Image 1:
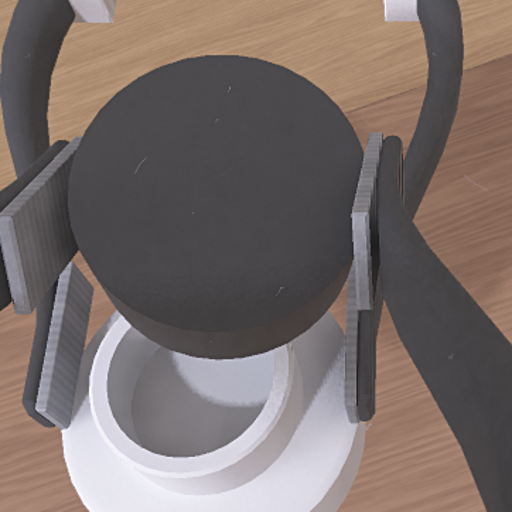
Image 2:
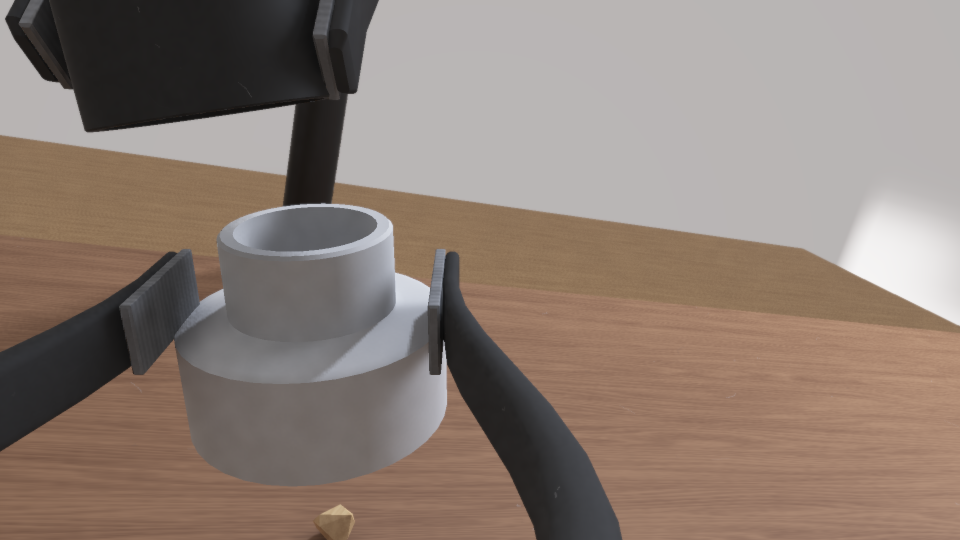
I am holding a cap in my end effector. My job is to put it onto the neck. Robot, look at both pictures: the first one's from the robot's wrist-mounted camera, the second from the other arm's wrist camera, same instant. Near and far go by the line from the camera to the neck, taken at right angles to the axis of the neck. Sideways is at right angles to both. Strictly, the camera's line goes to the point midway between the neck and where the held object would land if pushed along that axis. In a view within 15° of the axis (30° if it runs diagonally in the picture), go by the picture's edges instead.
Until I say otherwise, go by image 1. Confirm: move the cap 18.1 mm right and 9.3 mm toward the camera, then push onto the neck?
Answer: Not yet. That move goes the wrong way. Tilt the cap's tail end 3° left and 11° away from the camera, pivoting on its leading end. Move the cap 18.1 mm left and 9.3 mm toward the camera. Then guide it straight on.
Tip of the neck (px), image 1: (191, 372)
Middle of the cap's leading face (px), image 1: (228, 231)
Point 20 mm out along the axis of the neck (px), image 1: (168, 340)
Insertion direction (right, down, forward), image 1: [-0.03, 0.48, 0.88]
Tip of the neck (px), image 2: (306, 227)
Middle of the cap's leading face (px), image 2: (217, 114)
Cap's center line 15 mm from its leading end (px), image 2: (199, 33)
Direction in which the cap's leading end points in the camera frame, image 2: [0.15, 0.96, 0.23]
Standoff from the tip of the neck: 28.7 mm
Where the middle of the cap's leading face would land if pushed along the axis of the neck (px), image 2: (236, 253)
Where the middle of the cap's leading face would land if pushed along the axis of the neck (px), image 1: (252, 288)
